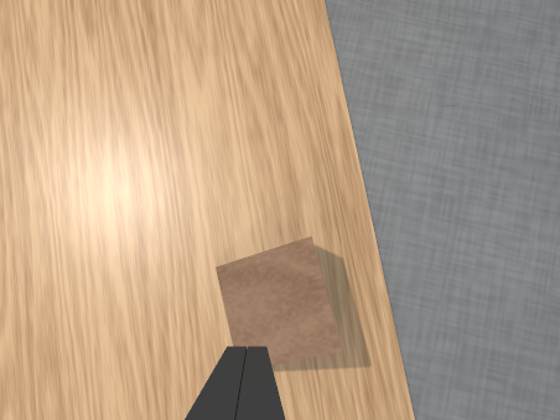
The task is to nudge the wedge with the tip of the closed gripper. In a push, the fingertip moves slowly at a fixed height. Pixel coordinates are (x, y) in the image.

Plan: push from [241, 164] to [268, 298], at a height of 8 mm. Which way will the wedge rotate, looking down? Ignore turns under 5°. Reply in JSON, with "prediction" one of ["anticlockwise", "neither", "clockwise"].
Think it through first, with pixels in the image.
In the image, it goes mostly down.
The center of mass is at [288, 302].
The push's line passes left of the center of mass.
Pushing down, left of the center of mass, turns it counterclockwise.
Answer: {"prediction": "anticlockwise"}
